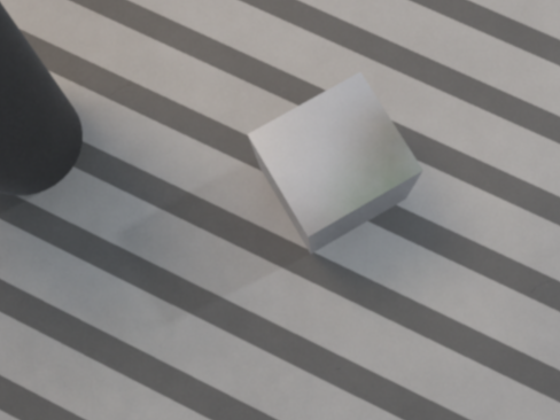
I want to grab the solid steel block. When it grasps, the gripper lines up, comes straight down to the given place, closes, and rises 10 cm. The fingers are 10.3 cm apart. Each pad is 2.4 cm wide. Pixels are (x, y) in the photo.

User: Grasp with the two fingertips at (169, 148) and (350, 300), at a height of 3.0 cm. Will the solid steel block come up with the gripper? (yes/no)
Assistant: no
